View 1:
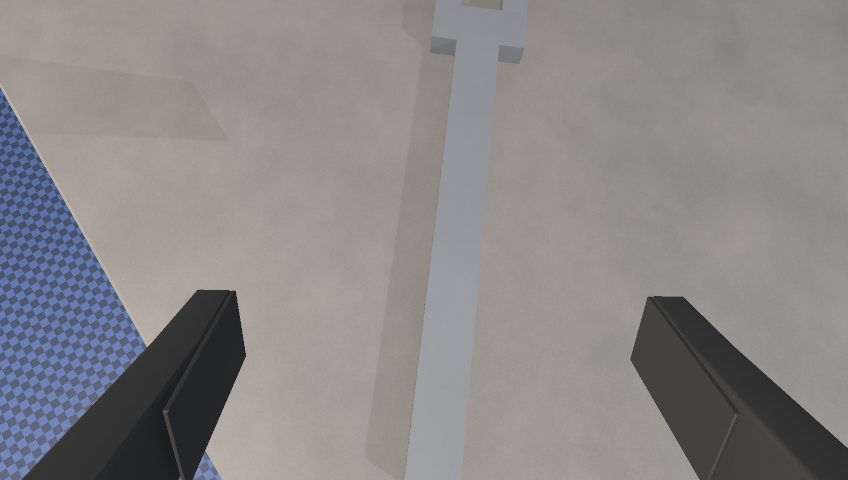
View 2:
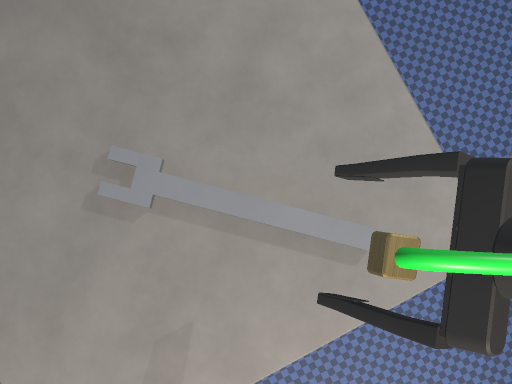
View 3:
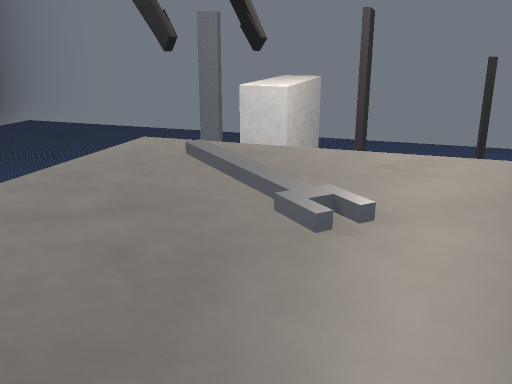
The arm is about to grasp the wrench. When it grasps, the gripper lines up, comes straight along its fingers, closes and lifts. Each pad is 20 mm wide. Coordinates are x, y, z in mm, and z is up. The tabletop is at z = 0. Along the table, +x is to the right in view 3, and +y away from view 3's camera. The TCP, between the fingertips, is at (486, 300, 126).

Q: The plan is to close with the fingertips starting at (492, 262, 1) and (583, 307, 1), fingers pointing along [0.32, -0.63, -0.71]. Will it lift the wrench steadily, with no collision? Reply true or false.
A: false
